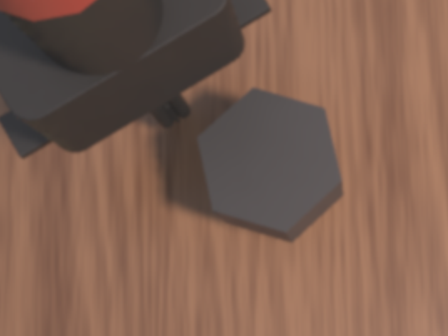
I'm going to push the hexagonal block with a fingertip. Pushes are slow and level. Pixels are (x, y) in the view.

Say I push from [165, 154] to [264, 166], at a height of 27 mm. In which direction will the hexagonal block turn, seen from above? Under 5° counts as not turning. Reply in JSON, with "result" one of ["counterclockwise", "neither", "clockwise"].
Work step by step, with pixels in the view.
In the view, it goes mostly right.
The center of mass is at [273, 167].
The push's line passes through the center of mass.
Pushing right, through the center of mass, slides it with almost no turn.
Answer: {"result": "neither"}
